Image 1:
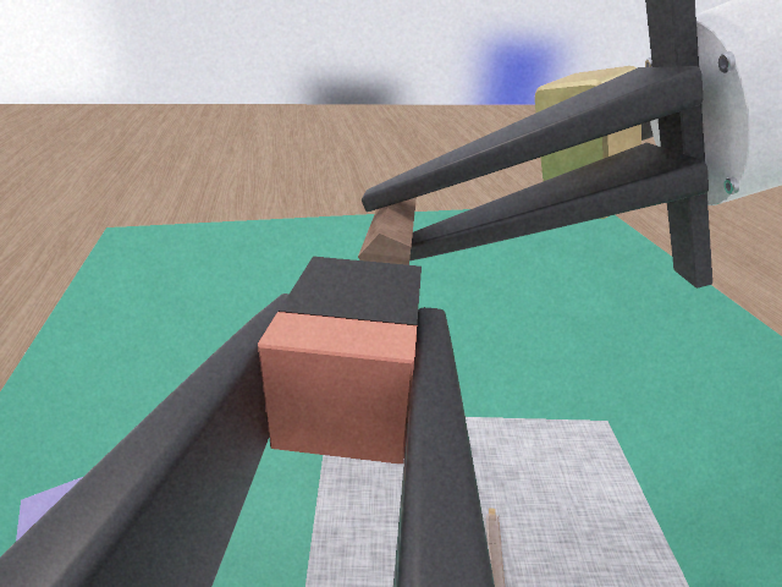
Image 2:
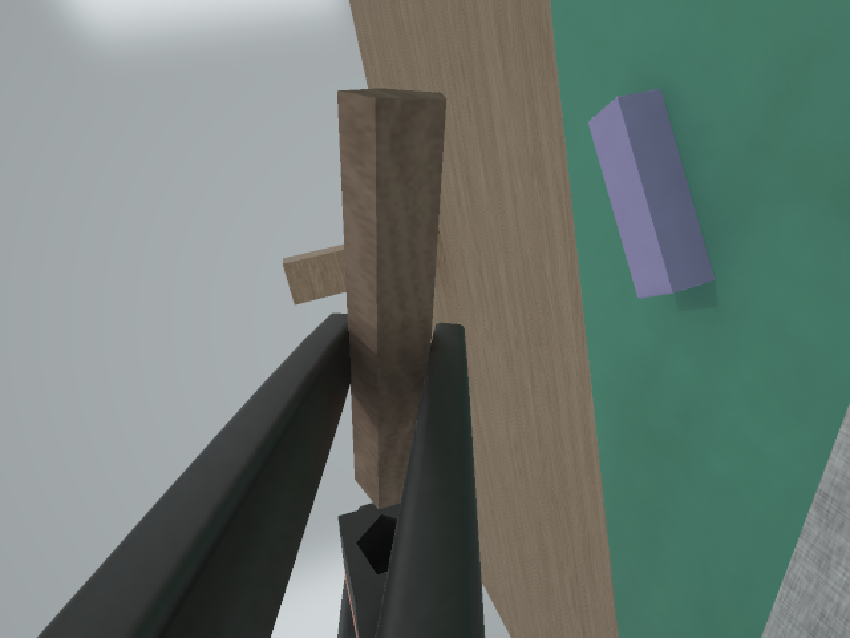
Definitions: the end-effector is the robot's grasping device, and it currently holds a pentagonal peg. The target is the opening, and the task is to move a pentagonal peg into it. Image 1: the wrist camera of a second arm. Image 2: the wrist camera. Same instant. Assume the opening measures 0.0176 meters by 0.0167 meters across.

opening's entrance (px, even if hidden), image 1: x=365, y=306
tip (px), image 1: x=386, y=260
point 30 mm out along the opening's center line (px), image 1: x=380, y=256
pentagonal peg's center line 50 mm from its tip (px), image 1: x=397, y=212
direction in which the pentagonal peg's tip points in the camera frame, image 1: [-0.08, 0.46, -0.88]
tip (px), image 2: x=391, y=479
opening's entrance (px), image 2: x=389, y=542
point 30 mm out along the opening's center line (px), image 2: x=387, y=468
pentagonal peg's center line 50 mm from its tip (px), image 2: x=393, y=294
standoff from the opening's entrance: 0.0284 m
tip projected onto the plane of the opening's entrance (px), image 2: x=392, y=548
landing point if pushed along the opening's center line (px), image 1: x=373, y=308

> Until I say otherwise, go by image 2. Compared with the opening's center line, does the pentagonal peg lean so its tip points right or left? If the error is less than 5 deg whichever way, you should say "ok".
ok

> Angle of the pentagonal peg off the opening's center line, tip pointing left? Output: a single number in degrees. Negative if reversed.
1

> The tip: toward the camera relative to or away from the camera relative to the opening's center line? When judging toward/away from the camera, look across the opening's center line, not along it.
toward

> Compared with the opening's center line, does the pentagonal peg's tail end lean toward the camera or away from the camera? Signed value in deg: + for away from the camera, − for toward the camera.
1
